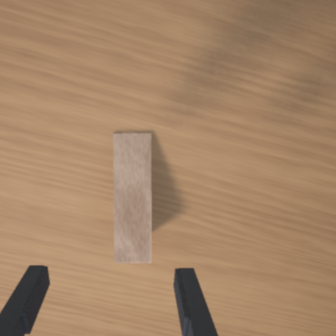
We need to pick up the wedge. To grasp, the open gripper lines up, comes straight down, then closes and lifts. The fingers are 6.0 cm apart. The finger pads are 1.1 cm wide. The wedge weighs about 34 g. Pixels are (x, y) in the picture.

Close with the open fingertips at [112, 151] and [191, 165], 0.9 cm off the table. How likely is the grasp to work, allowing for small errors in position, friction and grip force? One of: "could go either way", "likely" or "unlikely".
could go either way
